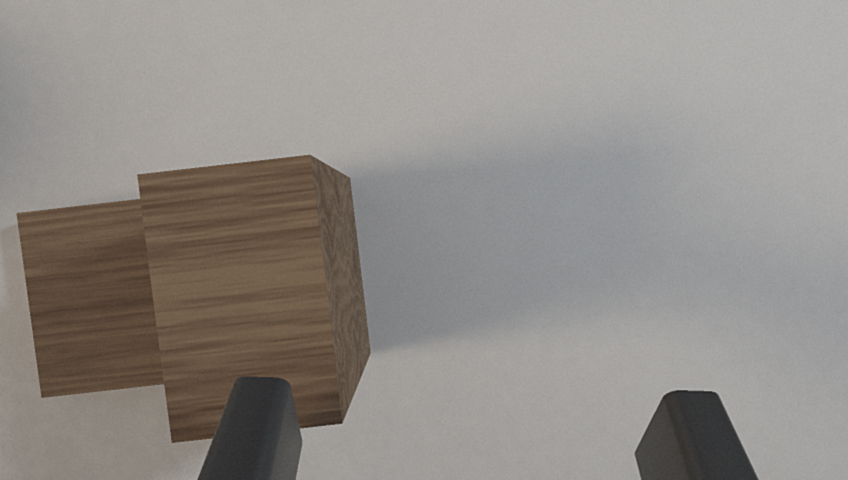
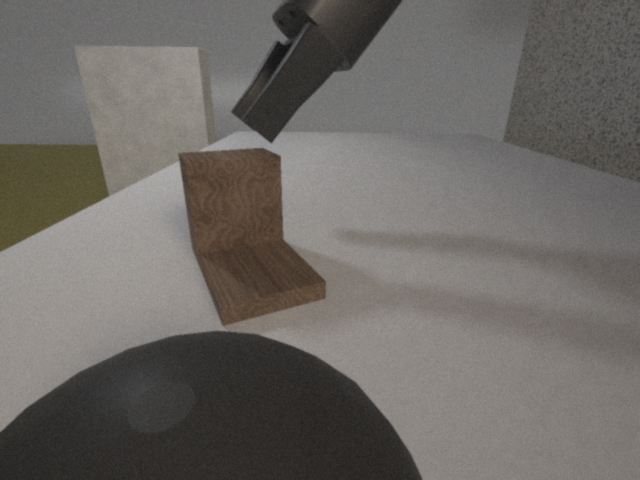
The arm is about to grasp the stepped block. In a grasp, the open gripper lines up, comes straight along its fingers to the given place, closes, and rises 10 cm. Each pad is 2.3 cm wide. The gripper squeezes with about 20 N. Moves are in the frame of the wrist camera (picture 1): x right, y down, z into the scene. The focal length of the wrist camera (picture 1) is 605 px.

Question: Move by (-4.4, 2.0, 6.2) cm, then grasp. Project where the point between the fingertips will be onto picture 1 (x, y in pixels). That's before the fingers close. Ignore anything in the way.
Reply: (300, 427)

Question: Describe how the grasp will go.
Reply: The fingers miss it, and close on air.

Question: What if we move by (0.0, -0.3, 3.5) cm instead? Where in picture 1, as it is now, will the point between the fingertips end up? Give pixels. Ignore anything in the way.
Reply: (460, 362)

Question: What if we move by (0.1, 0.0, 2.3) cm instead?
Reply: (469, 389)

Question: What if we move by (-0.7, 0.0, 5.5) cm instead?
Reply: (430, 360)

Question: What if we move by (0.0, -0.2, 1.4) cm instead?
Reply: (467, 390)

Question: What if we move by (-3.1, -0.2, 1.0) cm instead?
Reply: (315, 396)

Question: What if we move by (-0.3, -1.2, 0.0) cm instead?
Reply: (456, 353)

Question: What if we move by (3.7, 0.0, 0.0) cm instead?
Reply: (677, 420)
